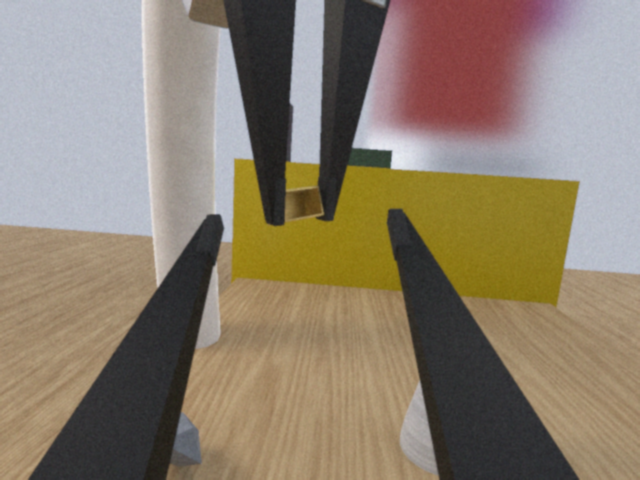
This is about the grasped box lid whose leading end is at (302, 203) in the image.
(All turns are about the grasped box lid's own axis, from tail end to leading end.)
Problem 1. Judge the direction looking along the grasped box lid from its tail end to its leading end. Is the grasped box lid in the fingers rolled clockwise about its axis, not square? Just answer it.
Yes
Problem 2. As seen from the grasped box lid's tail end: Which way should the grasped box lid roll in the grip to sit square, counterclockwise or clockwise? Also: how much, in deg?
5° counterclockwise
